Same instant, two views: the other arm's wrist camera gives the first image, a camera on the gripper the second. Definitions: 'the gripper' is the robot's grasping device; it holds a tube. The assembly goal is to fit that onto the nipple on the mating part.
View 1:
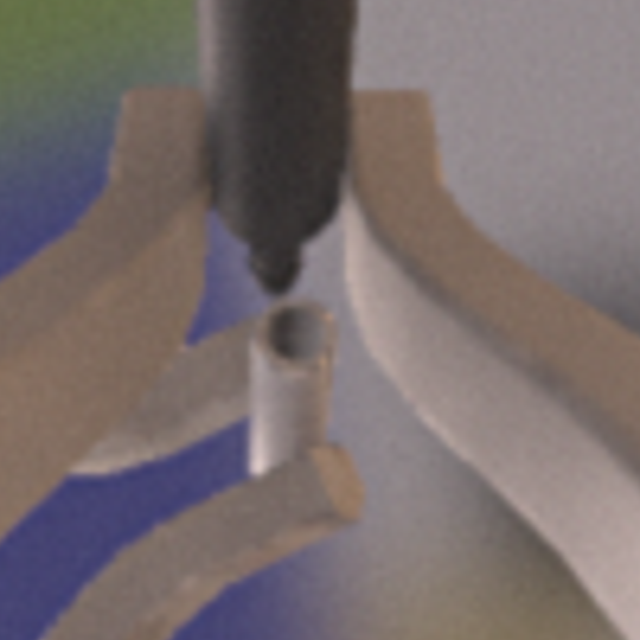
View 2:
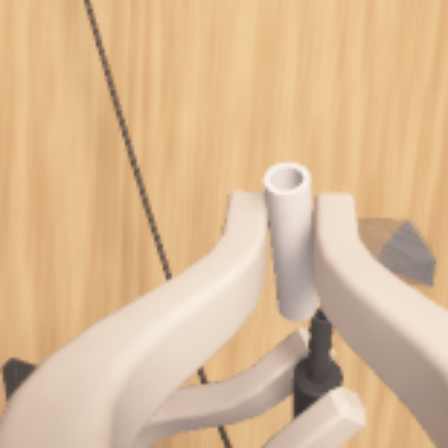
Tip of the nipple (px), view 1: (275, 276)
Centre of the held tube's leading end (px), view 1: (295, 333)
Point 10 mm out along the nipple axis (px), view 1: (275, 311)
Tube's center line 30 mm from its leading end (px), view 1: (288, 441)
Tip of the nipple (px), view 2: (322, 315)
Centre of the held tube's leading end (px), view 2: (297, 306)
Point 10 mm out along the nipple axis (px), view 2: (324, 283)
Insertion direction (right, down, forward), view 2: [0.00, 0.72, 0.69]
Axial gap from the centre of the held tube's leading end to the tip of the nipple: 0.3 cm
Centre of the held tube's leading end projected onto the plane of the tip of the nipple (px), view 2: (297, 314)
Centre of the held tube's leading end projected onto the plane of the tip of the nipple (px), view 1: (295, 324)
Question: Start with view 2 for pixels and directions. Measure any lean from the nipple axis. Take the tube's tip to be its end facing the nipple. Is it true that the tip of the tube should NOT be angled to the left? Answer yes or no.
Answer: no
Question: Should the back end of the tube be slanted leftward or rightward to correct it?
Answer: It should be slanted rightward.
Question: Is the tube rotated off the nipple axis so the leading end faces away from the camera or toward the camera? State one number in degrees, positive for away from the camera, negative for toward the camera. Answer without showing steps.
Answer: 3
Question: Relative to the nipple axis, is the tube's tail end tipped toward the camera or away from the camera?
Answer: Toward
